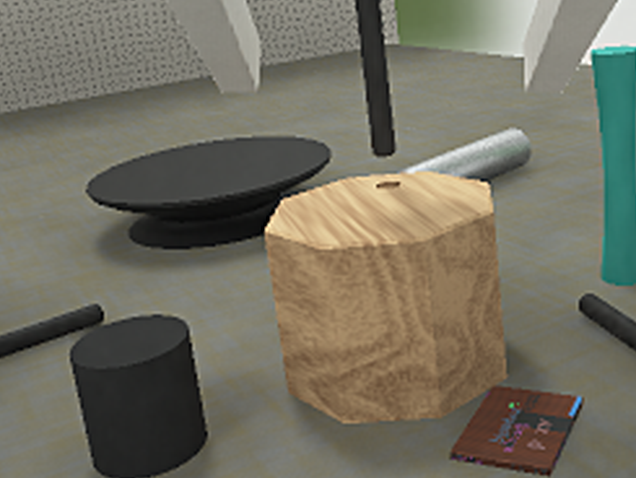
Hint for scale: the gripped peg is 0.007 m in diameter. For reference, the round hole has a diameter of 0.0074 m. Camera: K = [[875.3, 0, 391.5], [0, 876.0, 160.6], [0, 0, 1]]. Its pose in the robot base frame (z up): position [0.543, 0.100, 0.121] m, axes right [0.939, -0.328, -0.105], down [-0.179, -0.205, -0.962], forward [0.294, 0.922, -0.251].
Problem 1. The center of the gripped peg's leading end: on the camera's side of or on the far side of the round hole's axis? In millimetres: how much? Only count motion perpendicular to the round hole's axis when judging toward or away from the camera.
Can't tell exactly from this view: probably between 7.0 mm to the camera's side and 5.0 mm to the far side. A closer look or another angle would help.
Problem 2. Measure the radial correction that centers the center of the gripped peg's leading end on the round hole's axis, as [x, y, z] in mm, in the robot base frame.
[0.1, 0.0, 0.0]
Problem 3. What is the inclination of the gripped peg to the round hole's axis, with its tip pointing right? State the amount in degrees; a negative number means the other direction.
0
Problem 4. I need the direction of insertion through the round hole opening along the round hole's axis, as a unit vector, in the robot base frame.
[0.00, 0.00, -1.00]
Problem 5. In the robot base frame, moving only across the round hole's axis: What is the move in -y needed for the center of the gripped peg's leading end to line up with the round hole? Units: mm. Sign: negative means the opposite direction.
0.0
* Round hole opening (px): [388, 185]
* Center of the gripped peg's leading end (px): [384, 154]
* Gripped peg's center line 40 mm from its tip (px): [369, 18]
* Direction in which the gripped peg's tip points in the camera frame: [0.11, 0.96, 0.25]
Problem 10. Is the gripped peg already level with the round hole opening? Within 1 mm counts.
No
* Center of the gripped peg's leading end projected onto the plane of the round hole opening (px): [388, 185]
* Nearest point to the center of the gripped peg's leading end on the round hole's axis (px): [384, 154]
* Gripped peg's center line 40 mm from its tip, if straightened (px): [369, 18]
